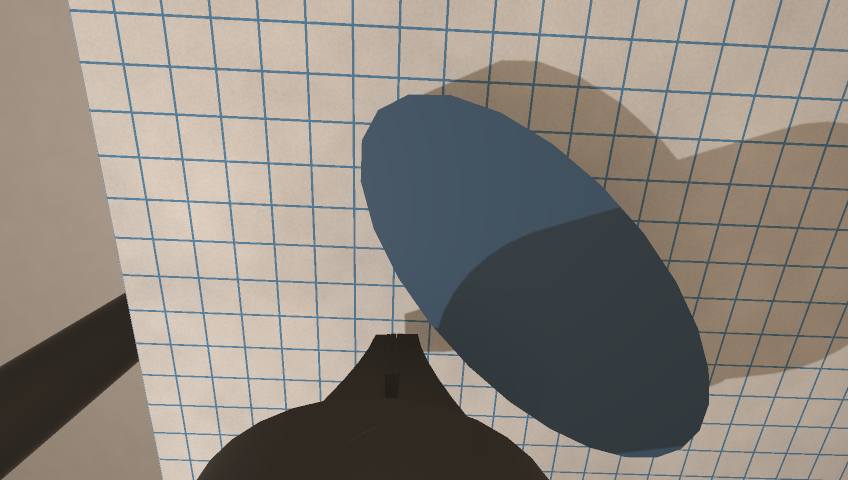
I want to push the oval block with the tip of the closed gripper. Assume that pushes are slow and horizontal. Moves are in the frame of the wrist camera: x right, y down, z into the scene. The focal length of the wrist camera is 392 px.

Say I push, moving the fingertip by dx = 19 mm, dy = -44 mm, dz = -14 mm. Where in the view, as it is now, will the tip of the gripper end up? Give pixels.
(449, 238)

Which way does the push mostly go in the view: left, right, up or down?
up

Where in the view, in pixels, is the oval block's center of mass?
(537, 283)

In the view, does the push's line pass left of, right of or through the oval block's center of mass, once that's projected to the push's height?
Left of it

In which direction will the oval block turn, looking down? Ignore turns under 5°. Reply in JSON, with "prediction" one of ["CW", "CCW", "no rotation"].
{"prediction": "CW"}
